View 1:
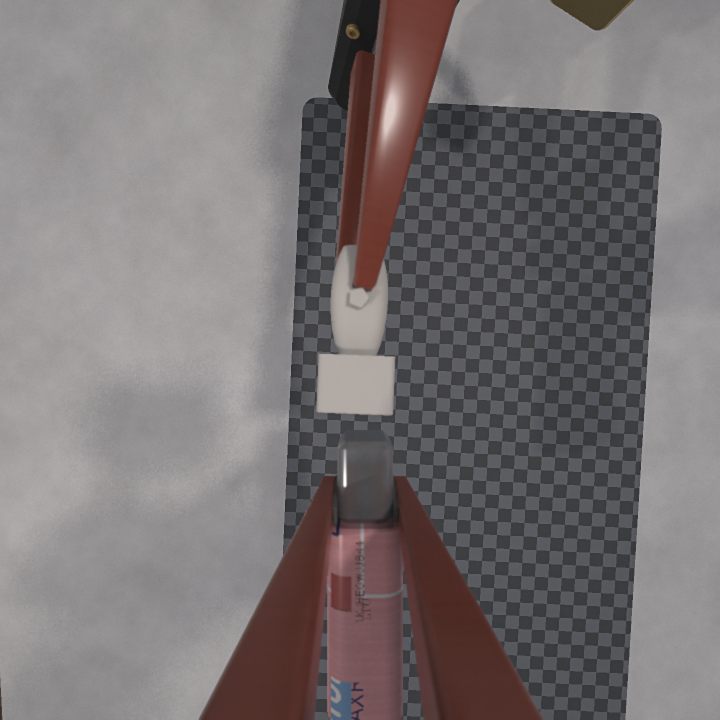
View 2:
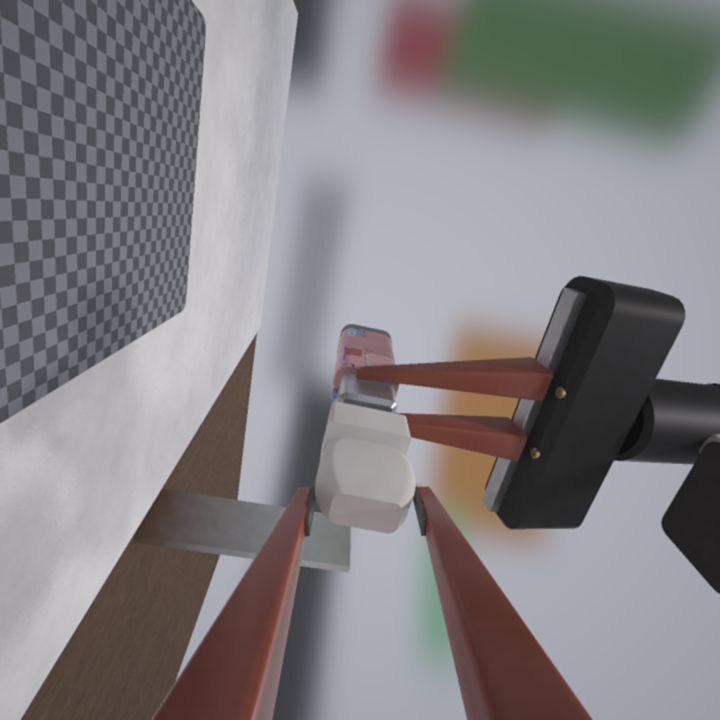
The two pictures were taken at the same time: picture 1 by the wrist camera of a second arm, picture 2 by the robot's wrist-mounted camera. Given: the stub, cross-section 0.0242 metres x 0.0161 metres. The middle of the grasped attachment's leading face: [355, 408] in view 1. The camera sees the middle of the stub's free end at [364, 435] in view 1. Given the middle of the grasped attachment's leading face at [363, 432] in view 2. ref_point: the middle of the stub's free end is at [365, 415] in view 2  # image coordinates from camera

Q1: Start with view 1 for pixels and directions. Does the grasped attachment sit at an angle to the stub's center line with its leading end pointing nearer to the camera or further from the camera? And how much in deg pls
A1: 0.1° nearer

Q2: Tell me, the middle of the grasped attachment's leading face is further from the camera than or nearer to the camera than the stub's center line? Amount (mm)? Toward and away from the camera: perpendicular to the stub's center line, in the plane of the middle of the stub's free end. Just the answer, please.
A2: 0 mm

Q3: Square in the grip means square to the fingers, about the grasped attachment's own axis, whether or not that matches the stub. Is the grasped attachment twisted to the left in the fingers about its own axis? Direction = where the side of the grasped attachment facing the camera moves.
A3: Yes

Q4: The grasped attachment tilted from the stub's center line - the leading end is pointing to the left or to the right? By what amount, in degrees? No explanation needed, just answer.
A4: 2.2° left

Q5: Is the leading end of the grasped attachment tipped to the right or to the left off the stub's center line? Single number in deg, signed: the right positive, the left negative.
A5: -2.2

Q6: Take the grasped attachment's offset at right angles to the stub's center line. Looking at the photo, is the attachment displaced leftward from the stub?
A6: Yes

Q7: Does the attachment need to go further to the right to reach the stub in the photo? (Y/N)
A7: Y

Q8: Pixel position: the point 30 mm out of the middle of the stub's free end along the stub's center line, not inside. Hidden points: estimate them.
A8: [364, 339]

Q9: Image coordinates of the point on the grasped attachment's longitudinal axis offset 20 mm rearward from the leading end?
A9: [358, 344]

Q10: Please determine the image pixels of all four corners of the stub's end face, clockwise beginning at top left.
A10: [346, 429], [382, 429], [386, 441], [344, 441]

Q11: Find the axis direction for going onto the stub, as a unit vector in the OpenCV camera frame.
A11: [0.00, 1.00, 0.00]

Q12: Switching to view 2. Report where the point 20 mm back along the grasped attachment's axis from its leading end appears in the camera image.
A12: [364, 460]

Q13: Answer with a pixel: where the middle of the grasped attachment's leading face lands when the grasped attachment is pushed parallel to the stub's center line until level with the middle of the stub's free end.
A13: [363, 421]

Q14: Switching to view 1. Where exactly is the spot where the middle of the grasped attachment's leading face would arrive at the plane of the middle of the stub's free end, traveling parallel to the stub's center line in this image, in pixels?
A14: [355, 435]
